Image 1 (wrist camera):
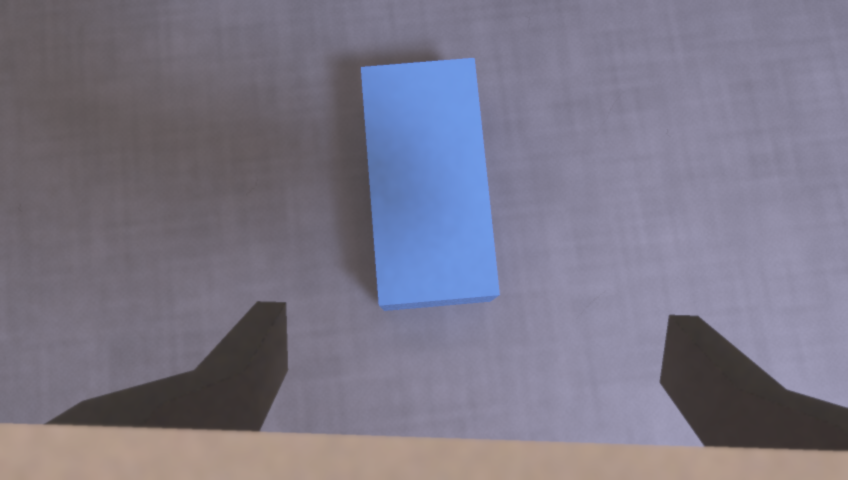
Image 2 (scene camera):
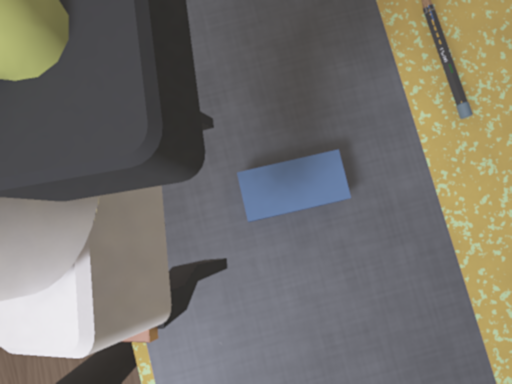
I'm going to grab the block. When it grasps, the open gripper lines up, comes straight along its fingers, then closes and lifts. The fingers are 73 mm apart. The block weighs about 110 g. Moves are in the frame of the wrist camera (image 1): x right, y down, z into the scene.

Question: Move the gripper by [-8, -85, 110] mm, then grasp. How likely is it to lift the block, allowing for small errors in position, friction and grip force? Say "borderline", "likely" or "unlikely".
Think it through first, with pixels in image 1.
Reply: Open fingertips: [327, 58] and [529, 64]
Their height above the table: 37 mm
Way in: clear.
Between the pads: nothing. They close 2 mm short of it.
Answer: unlikely
